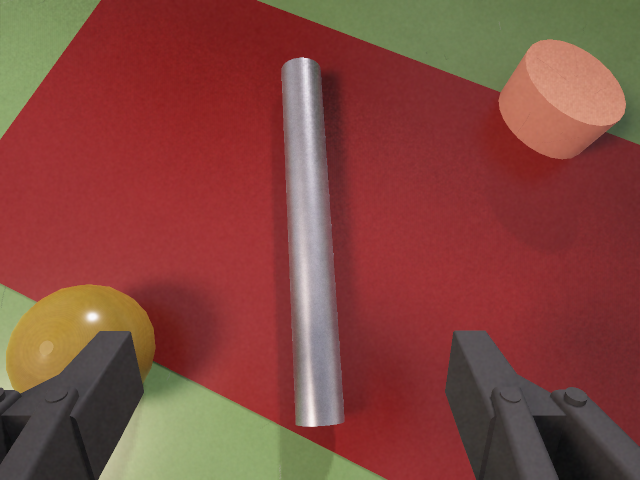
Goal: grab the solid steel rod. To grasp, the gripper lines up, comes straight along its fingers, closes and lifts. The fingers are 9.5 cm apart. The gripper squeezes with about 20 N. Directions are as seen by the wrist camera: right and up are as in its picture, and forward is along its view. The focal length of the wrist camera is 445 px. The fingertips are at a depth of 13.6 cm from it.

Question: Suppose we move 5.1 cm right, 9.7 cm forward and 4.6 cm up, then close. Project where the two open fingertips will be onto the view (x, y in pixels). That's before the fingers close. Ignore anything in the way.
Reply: (311, 223) and (493, 222)

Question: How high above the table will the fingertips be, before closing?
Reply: 1.3 cm

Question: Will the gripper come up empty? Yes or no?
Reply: Yes
